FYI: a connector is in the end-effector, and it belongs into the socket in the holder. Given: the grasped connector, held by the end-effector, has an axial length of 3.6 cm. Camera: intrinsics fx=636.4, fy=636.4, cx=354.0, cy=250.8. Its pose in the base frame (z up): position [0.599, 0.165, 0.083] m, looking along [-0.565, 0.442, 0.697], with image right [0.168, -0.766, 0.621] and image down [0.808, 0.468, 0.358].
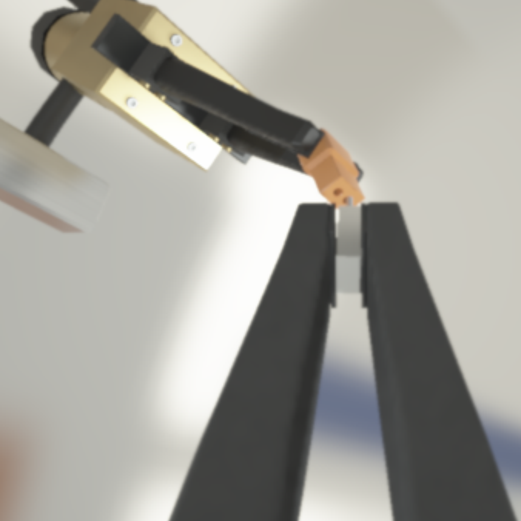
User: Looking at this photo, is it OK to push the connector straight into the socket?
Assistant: Not yet. Swing the connector's tail end 12° right and 20° away from the camera, pivoting on its leading end. Roll it 39° counterclockwise, as seen from its tail end. Shift the connector 0.6 mm left and 1.3 mm away from the camera. Then push it straight in.
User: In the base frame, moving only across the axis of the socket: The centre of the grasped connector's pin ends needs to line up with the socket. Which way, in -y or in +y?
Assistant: +y
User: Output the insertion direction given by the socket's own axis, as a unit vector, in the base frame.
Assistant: [-0.98, 0.18, 0.01]
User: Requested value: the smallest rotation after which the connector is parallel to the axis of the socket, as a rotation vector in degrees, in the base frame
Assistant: [-4, -23, -3]
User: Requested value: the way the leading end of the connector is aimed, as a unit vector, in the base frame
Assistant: [-0.91, 0.13, 0.40]
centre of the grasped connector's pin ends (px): x=349, y=206
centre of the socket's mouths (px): x=342, y=196
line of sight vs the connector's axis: 28°
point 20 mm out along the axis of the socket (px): x=363, y=242
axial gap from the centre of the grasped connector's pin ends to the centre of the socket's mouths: 6.3 mm
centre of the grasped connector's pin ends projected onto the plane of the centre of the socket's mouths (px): x=343, y=193
